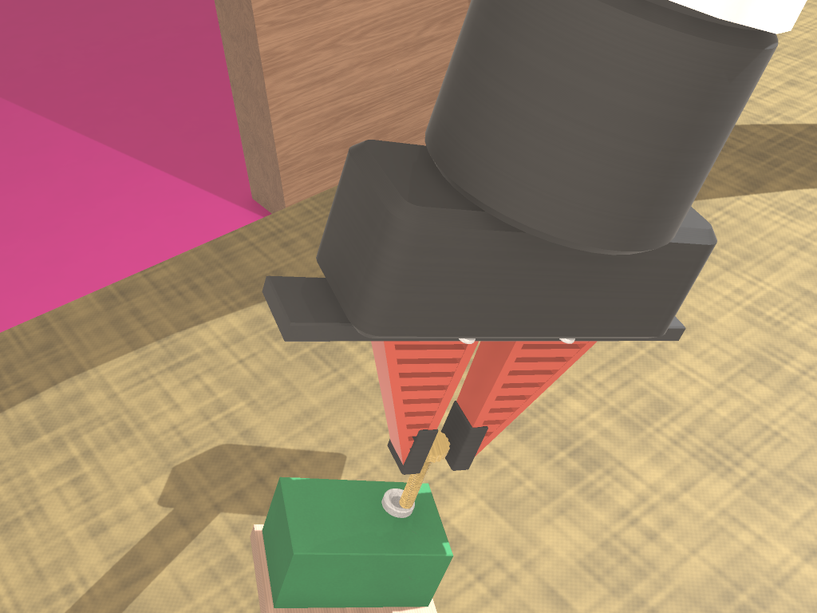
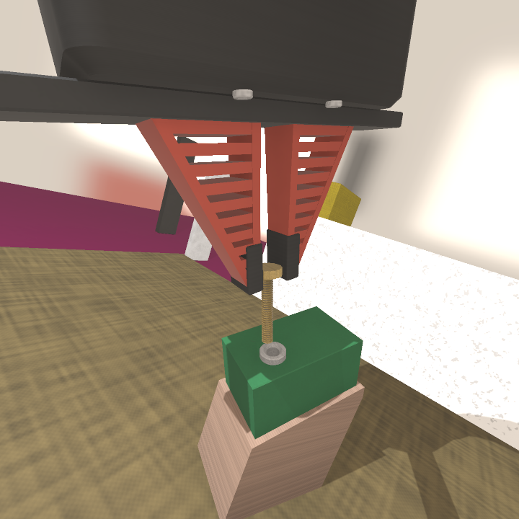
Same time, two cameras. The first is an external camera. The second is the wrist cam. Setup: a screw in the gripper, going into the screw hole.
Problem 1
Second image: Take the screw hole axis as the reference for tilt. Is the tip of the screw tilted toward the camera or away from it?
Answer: toward

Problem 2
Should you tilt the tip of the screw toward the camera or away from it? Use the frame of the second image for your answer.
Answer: away

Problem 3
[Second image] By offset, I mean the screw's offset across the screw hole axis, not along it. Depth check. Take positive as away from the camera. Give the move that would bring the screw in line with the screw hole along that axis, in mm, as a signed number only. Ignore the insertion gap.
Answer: -3

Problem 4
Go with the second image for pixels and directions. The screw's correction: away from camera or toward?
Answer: Toward the camera.

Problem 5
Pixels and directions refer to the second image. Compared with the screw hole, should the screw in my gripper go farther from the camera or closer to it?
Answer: It should go closer to the camera.

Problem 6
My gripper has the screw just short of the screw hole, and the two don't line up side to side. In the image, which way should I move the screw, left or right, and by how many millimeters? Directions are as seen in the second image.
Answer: Right, 2 mm
